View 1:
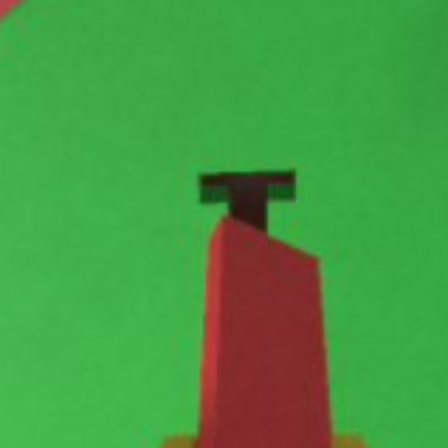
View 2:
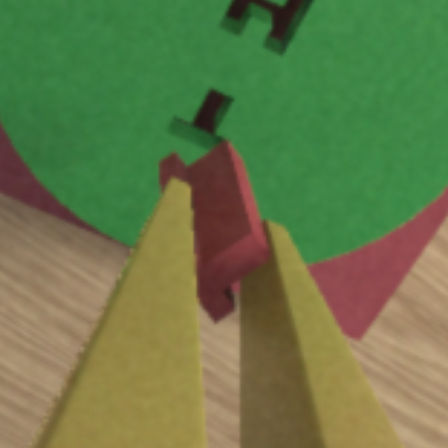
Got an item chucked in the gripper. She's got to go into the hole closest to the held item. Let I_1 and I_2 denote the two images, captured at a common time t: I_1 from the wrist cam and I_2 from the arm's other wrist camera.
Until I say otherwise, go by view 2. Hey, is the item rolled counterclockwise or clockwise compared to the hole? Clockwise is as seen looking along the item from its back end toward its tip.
Clockwise

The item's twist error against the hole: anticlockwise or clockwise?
The twist error is clockwise.

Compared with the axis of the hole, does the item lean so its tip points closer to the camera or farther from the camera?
Farther

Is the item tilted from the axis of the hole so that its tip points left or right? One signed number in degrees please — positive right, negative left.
-4

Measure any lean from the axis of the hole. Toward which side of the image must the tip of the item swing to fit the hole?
Right
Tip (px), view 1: (246, 278)
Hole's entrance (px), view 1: (247, 220)
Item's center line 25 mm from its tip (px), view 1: (245, 413)
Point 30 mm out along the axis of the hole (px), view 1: (245, 309)
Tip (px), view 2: (206, 169)
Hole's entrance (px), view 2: (208, 119)
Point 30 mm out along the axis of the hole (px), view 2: (204, 197)
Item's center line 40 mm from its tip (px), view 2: (224, 259)
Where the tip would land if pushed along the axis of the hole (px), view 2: (208, 118)
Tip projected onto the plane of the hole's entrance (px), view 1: (247, 221)

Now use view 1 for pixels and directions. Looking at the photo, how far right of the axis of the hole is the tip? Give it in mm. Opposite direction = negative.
0

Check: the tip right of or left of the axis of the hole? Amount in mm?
0 mm

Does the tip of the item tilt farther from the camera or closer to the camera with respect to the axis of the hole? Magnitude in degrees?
Closer, 11 degrees

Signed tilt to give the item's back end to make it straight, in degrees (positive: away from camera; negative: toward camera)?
-11°
